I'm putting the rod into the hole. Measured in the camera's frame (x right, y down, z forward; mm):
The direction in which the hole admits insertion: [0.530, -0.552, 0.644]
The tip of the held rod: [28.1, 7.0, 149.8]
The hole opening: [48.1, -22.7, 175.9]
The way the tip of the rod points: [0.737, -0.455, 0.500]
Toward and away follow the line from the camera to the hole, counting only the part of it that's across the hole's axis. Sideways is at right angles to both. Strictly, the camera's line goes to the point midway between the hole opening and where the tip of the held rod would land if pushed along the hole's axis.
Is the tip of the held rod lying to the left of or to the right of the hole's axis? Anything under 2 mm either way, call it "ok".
right
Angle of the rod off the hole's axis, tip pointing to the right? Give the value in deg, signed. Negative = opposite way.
14.1
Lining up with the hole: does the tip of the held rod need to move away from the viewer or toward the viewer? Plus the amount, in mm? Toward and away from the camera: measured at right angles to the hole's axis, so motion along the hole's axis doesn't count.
3.9 mm toward
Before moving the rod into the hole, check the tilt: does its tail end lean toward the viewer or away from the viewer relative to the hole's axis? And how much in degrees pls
6.4° away
